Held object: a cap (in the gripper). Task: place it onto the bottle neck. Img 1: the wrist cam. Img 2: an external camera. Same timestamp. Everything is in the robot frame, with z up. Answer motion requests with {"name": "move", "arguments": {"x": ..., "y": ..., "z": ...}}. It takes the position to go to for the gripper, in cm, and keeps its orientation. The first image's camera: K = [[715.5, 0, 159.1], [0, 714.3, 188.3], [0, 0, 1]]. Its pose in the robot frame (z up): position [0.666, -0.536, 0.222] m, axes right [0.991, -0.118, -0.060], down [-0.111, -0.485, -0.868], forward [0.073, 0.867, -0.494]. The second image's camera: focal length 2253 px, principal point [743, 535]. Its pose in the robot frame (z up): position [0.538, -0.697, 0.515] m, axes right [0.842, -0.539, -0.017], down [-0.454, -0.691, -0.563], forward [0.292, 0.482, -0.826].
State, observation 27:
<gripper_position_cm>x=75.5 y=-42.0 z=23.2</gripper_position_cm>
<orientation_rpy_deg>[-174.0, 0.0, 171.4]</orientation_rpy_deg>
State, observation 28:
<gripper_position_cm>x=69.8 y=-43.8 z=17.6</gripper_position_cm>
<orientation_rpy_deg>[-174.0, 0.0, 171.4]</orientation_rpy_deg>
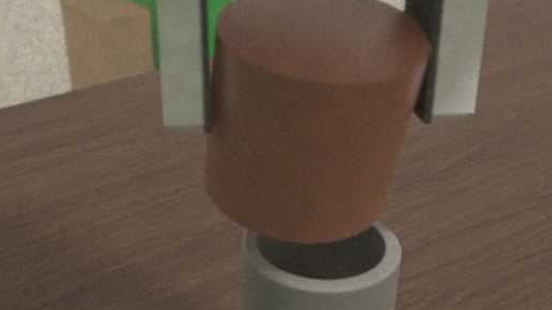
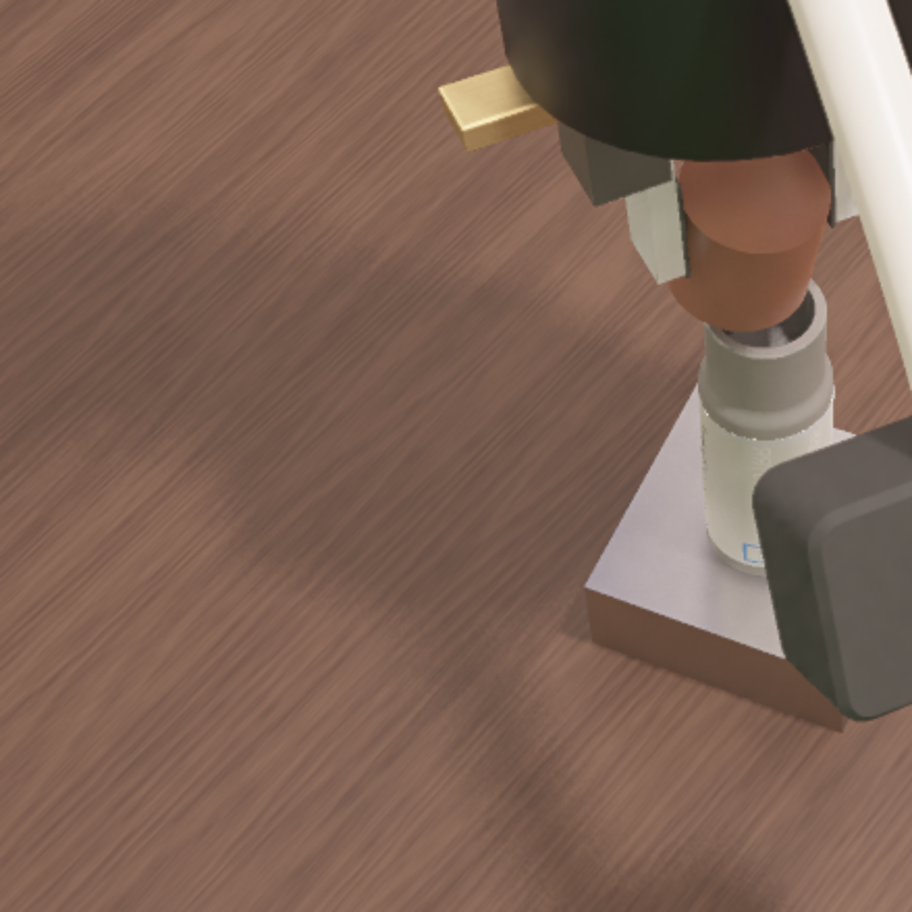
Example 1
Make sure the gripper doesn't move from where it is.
{"name": "move", "arguments": {"x": 69.8, "y": -43.8, "z": 17.6}}

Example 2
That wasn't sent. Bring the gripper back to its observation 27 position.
{"name": "move", "arguments": {"x": 75.5, "y": -42.0, "z": 23.2}}
